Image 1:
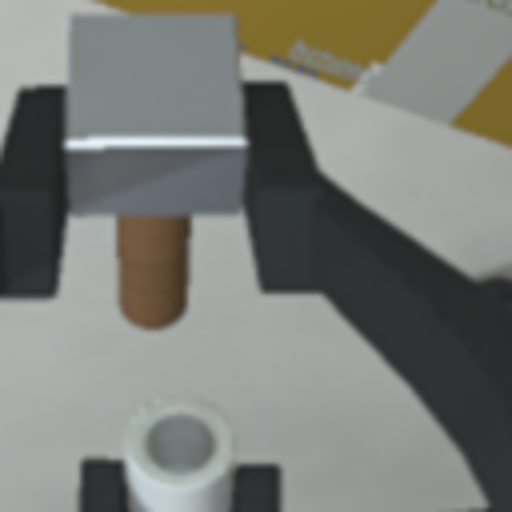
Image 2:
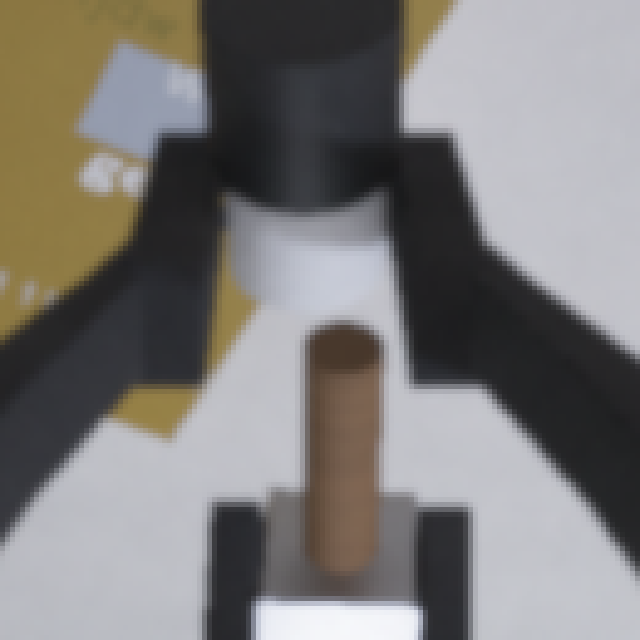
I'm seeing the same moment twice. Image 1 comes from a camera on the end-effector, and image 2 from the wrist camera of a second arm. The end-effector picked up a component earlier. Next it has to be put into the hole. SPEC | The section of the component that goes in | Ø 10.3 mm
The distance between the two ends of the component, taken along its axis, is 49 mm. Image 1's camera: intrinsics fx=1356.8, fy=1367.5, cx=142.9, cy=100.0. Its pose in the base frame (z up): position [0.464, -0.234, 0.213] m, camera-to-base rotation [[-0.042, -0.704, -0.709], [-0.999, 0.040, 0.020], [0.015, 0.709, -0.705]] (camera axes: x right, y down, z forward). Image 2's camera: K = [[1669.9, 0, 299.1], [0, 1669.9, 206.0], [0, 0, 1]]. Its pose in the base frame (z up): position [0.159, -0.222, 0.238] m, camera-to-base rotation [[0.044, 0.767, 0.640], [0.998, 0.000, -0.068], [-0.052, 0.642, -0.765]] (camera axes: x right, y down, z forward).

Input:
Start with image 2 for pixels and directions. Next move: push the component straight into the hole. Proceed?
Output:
No. Tilt the component's tail end 7° away from the camera, pivoting on its leading end. Shift the component 4.1 mm left and 8.1 mm towards the camera. Then push it straight in.
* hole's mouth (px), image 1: [180, 439]
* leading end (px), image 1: [153, 299]
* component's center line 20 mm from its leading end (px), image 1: [153, 219]
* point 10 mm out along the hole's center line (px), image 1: [180, 400]
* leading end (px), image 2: [344, 347]
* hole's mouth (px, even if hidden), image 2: [307, 259]
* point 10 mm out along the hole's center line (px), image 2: [309, 322]
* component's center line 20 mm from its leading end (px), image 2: [341, 465]
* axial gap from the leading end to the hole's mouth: 23.1 mm
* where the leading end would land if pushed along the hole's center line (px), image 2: [343, 208]
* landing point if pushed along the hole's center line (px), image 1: [155, 394]
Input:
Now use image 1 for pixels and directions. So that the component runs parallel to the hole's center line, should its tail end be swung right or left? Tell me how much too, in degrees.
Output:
1° left
